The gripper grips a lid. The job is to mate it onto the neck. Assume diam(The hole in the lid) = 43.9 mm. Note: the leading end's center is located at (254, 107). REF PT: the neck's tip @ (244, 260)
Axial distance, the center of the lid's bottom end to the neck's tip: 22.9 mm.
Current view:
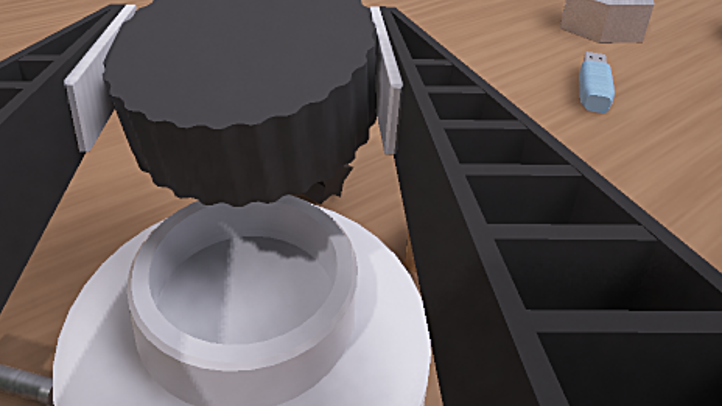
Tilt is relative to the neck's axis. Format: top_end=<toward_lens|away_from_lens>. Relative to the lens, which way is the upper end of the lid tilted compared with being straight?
top_end=toward_lens
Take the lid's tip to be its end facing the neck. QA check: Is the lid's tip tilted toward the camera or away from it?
The tip is tilted 10° away from the camera.
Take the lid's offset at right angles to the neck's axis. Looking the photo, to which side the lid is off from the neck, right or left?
Right
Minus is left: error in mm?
3 mm
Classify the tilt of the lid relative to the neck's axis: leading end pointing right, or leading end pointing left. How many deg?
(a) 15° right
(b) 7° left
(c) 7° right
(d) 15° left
c
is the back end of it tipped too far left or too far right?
left
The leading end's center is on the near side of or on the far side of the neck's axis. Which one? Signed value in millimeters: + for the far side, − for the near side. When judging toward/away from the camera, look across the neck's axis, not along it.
17
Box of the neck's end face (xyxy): [132, 190, 353, 361]
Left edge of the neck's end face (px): (132, 270)
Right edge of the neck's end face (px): (351, 251)
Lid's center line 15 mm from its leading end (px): (242, 45)
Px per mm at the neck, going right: 5.4
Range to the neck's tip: 11.1 cm
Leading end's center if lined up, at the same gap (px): (239, 160)
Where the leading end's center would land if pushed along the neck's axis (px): (257, 199)
